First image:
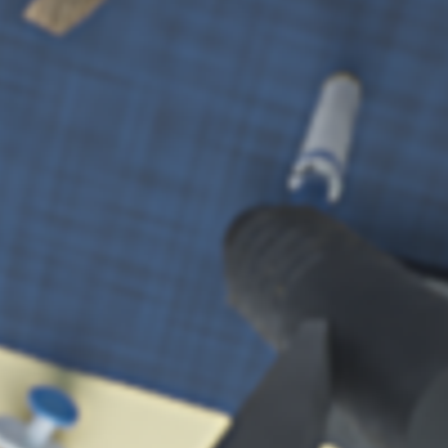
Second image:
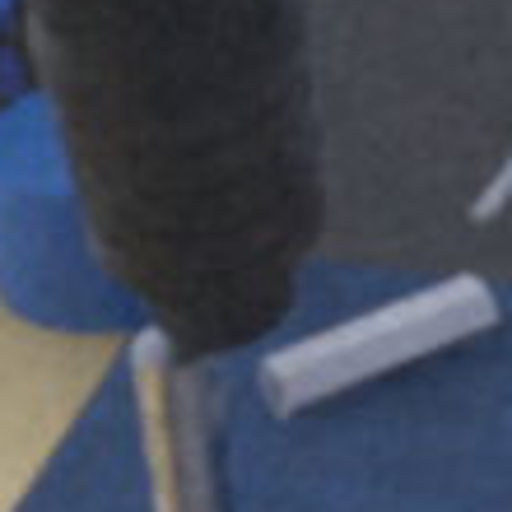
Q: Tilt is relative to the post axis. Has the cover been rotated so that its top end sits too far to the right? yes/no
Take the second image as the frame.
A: no
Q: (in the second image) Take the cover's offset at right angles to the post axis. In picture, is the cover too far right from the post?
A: Yes
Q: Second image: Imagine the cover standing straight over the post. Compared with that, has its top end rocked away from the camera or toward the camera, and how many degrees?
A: Toward the camera, 25 degrees.
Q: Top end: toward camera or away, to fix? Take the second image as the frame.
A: away
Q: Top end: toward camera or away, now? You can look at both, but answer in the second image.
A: toward
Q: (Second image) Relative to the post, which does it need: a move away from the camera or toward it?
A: toward
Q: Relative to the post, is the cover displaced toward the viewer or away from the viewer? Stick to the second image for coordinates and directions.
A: Away from the viewer
